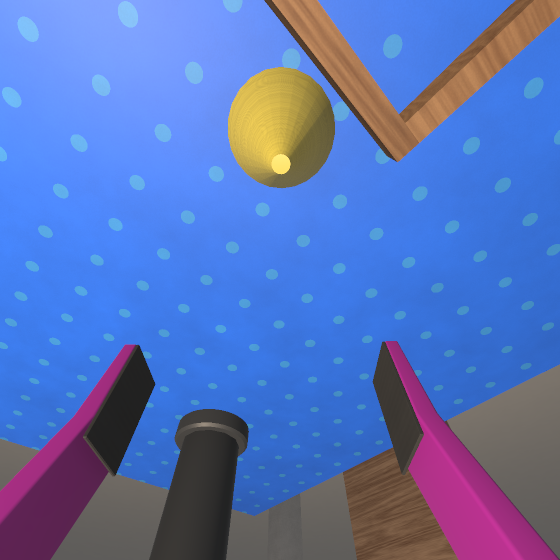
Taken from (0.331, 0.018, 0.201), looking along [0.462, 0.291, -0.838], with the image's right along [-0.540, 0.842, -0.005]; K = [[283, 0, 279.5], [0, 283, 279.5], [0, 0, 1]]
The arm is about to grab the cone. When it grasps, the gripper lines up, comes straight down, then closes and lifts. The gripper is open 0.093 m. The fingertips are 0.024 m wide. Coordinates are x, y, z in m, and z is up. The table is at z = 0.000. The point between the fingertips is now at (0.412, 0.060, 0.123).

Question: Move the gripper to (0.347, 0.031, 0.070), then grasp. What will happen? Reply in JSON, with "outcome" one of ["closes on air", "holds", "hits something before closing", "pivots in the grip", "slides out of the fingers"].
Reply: {"outcome": "holds"}

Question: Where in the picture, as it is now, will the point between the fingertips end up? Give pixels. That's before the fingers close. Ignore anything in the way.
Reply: (287, 153)

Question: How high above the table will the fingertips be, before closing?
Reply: 0.070 m

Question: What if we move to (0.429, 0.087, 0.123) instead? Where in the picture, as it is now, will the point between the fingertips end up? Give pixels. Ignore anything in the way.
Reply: (292, 406)

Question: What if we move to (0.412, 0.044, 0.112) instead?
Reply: (229, 327)
